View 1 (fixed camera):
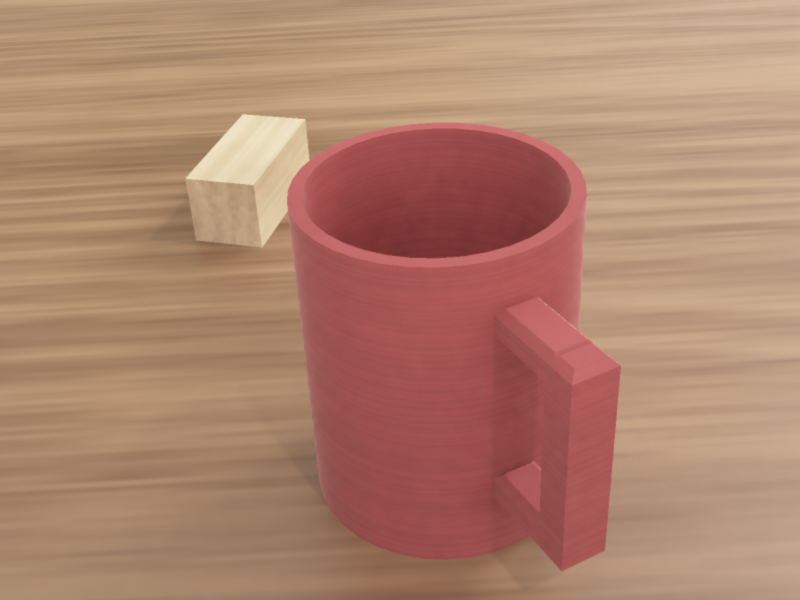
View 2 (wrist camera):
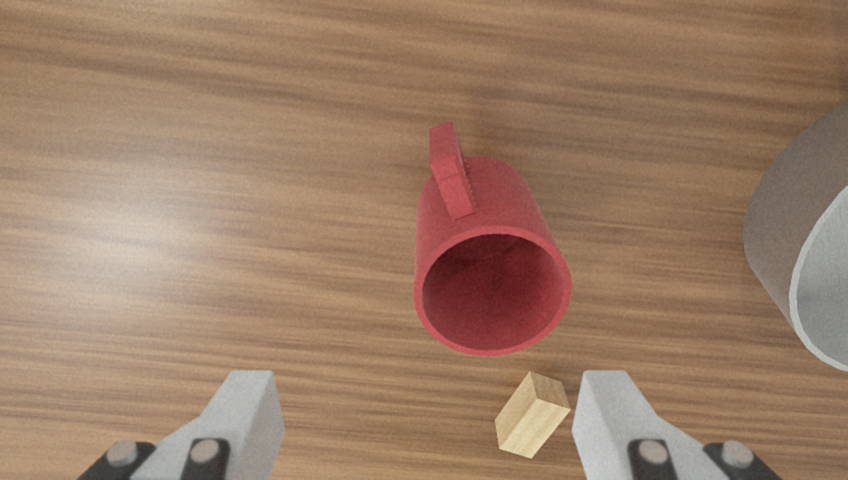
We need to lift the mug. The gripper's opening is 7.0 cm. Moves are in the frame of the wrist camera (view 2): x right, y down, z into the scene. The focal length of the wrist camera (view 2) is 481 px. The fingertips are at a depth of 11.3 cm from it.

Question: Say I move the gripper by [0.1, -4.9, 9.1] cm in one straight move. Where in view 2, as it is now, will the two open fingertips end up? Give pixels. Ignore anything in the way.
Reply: [345, 214] and [510, 213]

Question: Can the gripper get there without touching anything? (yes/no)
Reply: no

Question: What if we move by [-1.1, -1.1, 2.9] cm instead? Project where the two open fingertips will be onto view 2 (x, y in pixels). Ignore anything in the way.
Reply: [272, 331] and [510, 331]

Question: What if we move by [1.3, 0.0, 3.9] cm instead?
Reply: [358, 361] and [580, 361]
